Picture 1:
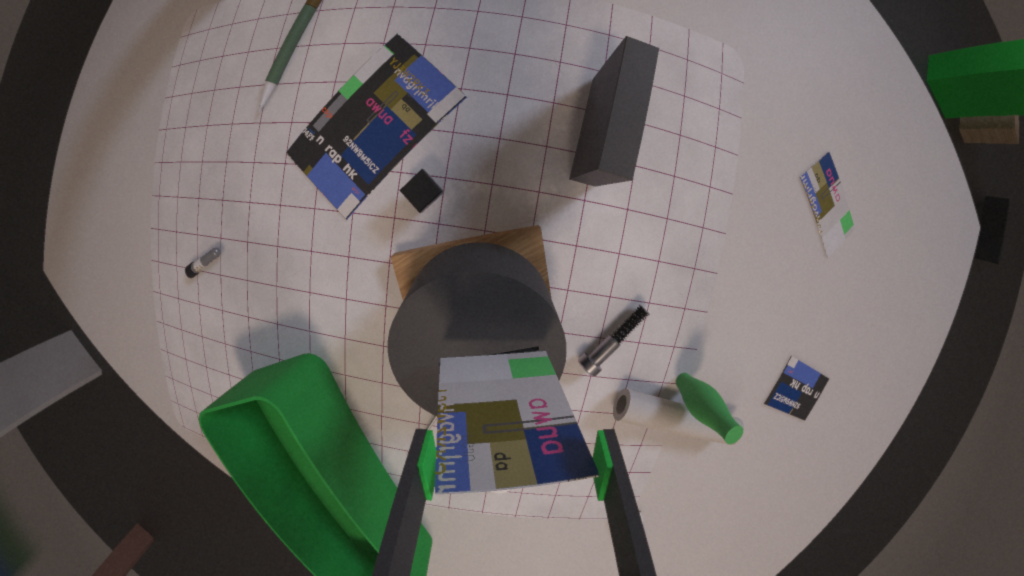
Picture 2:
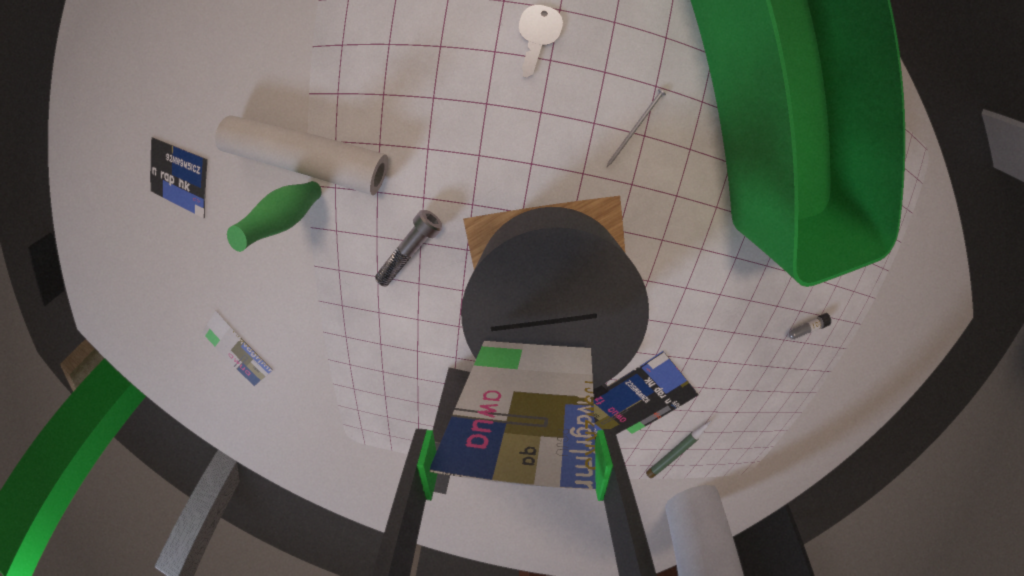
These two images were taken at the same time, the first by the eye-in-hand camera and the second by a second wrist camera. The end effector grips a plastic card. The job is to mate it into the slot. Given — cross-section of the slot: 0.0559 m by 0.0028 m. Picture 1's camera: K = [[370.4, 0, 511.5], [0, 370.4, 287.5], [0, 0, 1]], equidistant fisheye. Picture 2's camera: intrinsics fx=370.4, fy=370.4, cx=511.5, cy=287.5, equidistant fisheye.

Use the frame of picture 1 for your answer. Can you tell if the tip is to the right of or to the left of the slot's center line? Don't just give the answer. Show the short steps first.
Tip at (493, 355), slot at (488, 357)
Gap along the axis ≈ 10.6 mm
Pushed straight in, it lands at (493, 345)
Its miss has a component of 5.4 px to the right
Scale that way ≈ 1.85 px/mm
Offset = 5.4 / 1.85 = 2.9 mm
=> Right
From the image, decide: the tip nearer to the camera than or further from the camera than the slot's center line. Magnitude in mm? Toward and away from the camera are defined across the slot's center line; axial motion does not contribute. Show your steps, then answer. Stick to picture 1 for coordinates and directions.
Picture 1: tip at (493, 355), slot at (488, 357)
Picture 2: tip at (536, 345), slot at (543, 322)
Let g be the gap along the axis, d the offset away from picture 1's camera, and s the offset to the right in picture 1
s ≈ 2.9 mm
In picture 1 it looks -0.9 mm out along the axis: 0.52 g + 0.85 d - 0.01 s = -0.9
In picture 2 it looks 11.3 mm out along the axis: 0.46 g - 0.89 d - 0.07 s = 11.3
Solving: g = 10.5 mm, d = -7.5 mm
=> Nearer, 7.5 mm
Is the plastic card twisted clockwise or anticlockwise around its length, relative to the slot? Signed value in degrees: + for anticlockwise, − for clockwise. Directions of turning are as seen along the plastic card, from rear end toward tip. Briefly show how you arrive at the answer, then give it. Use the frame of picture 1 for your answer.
Across its tip, its midline runs from (443, 358) to (543, 351)
Matched to the slot, that would run from (444, 365) to (542, 344)
So it's rolled about 10° clockwise
=> -10
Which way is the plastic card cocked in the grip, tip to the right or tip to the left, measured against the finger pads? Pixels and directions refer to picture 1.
Left
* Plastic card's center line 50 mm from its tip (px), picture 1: (505, 418)
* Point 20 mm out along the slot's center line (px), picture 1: (488, 378)
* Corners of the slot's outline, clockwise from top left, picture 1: (438, 362), (538, 346), (539, 350), (439, 367)
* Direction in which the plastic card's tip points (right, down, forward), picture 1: [-0.14, -0.34, 0.93]
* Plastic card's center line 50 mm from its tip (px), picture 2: (524, 411)
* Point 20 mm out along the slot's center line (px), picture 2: (543, 342)
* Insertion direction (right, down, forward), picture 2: [0.07, -0.37, 0.93]
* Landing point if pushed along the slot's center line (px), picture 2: (537, 335)
